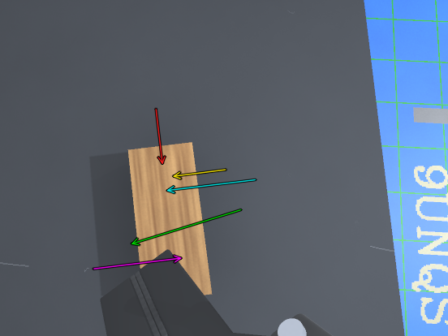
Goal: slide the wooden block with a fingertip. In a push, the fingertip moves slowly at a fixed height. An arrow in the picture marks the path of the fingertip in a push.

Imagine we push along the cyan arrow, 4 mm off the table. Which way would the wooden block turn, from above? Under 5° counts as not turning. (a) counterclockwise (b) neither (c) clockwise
a
